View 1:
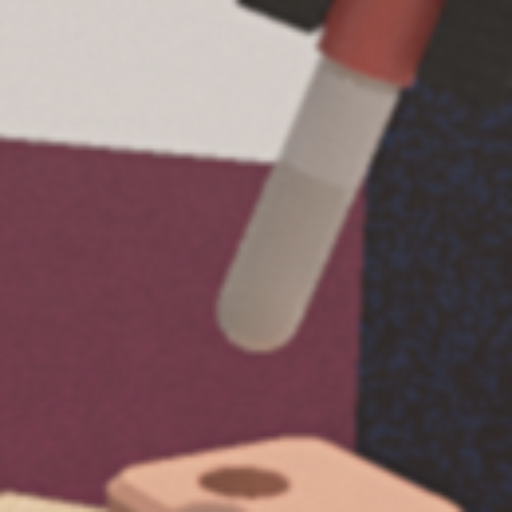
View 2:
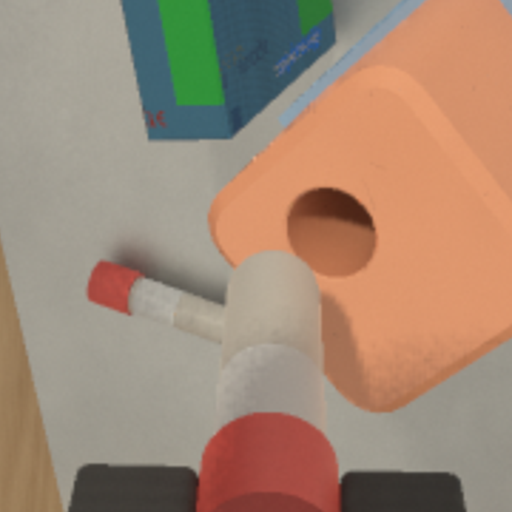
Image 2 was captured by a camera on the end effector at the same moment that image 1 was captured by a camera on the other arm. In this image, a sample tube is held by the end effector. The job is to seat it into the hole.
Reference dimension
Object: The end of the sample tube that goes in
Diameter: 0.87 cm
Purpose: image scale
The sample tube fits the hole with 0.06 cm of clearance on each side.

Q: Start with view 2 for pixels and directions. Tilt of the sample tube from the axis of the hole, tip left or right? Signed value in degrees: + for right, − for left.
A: -20
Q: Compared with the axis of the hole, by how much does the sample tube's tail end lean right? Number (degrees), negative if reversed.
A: 20
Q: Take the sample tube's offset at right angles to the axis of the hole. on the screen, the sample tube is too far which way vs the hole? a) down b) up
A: b
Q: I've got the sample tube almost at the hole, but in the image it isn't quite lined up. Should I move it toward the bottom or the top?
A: bottom
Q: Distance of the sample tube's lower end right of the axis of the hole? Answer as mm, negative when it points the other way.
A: -0.7
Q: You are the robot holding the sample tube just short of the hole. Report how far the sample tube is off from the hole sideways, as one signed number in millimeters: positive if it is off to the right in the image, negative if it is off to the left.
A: -0.7 mm
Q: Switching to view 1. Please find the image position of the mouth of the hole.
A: [243, 481]
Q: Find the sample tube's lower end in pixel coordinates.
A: [244, 344]
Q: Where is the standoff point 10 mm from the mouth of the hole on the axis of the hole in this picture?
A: [246, 392]
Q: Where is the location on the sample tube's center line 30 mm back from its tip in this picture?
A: [352, 90]
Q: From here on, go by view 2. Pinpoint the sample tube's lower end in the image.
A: [273, 277]
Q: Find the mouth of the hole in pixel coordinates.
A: [329, 234]
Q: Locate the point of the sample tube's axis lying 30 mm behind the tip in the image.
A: [269, 450]
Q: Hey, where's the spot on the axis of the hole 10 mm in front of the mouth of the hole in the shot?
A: [297, 275]
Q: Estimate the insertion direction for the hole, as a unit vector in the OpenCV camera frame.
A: [0.34, -0.58, 0.74]
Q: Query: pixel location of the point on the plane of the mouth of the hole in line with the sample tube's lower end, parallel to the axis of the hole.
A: [324, 217]
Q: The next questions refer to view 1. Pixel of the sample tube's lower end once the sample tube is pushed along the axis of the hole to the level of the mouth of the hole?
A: [240, 475]
